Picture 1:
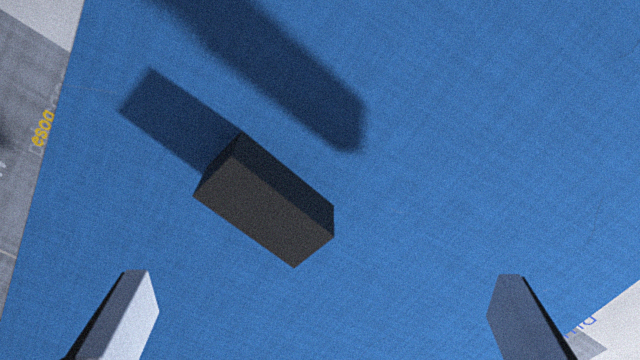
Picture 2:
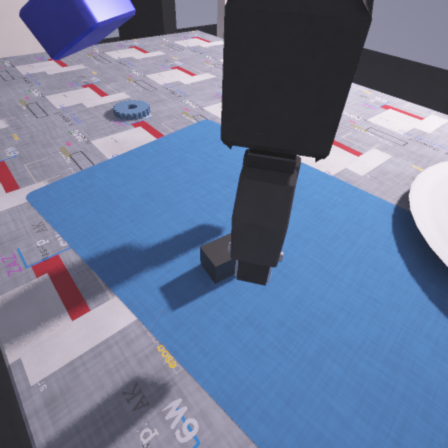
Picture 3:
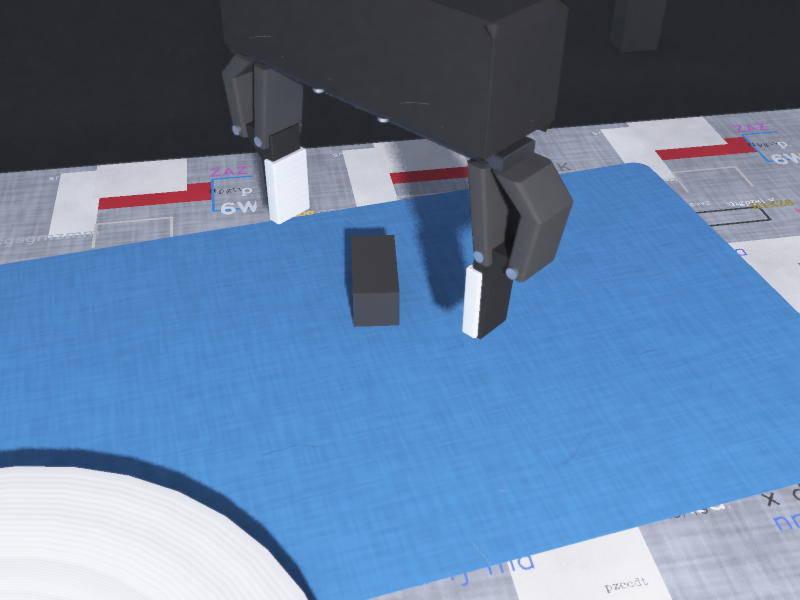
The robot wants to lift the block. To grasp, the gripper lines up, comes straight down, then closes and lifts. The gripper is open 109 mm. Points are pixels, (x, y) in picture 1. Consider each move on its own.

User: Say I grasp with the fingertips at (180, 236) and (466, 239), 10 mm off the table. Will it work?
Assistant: No

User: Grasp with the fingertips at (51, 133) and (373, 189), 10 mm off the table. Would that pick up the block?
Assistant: No

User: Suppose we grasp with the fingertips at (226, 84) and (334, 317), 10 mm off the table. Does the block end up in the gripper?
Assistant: Yes.
